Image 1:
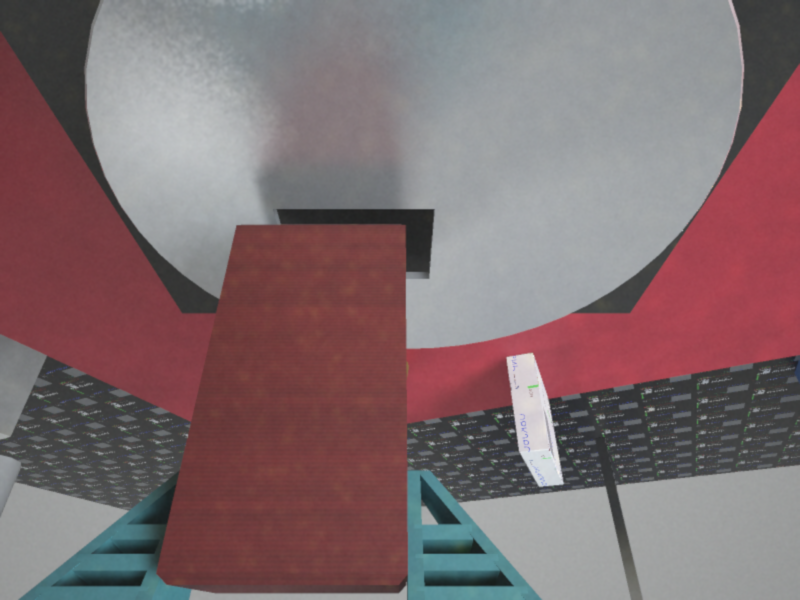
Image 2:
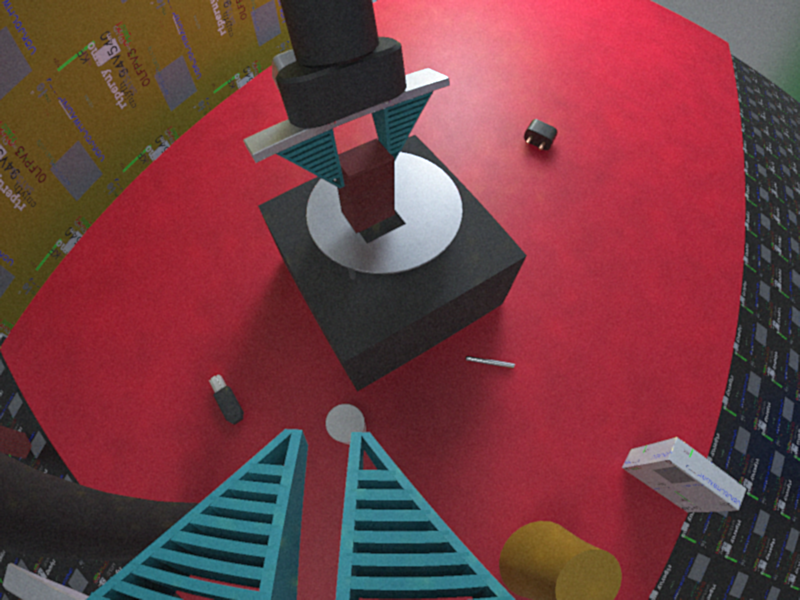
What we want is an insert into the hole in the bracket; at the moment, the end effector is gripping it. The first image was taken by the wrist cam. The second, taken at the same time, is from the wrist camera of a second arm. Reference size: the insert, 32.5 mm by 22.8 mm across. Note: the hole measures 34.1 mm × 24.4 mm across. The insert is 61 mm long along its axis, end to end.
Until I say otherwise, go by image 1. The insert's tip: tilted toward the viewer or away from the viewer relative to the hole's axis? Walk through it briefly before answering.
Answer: If it were straight, the insert would be seen about 51° from end-on
It's seen about 53° from end-on
Its back end leans 53 - 51 = 2° away from the viewer, so its tip points toward the viewer
=> toward

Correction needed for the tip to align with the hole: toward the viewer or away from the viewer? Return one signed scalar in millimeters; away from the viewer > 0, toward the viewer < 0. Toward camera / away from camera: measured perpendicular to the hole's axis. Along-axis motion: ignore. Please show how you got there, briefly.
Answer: Image 1: tip at [328, 256], hole at [357, 247]
Image 2: tip at [368, 214], hole at [378, 222]
Let g be the gap along the axis, d the offset away from image 1's camera, and s the offset to the right in image 1
s ≈ -6.2 mm
In image 1 it looks 2.4 mm out along the axis: 0.76 g + 0.65 d + 0.02 s = 2.4
In image 2 it looks 6.8 mm out along the axis: 0.6 g - 0.76 d + 0.25 s = 6.8
Solving: g = 7.6 mm, d = -5.0 mm
=> 5.0

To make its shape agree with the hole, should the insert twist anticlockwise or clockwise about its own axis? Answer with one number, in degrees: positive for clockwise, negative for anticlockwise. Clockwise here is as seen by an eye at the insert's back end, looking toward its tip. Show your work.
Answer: Across its tip, its midline runs from [257, 256] to [399, 256]
Matched to the hole, that would run from [257, 256] to [399, 256]
So it's rolled about 0°
=> 0
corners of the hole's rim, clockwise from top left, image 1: [272, 208], [434, 208], [429, 279], [293, 279]
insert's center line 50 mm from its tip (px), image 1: [304, 507]
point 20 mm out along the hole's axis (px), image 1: [353, 320]
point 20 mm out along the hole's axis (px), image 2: [377, 205]
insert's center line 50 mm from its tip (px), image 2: [363, 168]
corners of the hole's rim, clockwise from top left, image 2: [351, 221], [389, 202], [406, 223], [366, 243]
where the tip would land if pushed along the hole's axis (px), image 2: [368, 220]
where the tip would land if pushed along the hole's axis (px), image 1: [331, 229]

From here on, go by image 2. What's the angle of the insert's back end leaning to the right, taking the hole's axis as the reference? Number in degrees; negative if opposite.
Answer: 1
